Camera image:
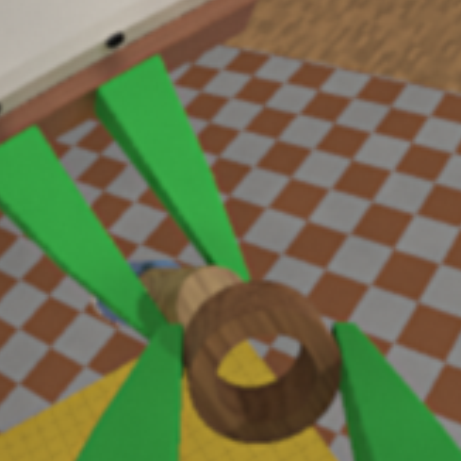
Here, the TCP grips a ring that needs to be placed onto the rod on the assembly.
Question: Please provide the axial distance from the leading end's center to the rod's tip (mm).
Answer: 26 mm
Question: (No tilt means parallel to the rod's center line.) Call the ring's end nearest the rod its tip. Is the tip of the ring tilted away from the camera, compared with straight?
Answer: Yes
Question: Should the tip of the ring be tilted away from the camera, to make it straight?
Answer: No
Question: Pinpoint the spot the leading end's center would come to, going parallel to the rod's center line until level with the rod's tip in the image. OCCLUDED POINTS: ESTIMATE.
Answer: [210, 334]
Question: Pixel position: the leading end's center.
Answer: [254, 345]
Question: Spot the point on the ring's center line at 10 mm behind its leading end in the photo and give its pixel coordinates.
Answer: [263, 371]
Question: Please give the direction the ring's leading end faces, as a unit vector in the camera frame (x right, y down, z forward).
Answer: [-0.13, -0.31, 0.94]
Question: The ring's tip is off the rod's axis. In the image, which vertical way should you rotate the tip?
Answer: Down
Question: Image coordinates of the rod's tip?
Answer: [214, 305]
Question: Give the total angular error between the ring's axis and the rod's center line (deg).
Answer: 25 degrees
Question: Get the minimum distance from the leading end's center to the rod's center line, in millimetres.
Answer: 6 mm
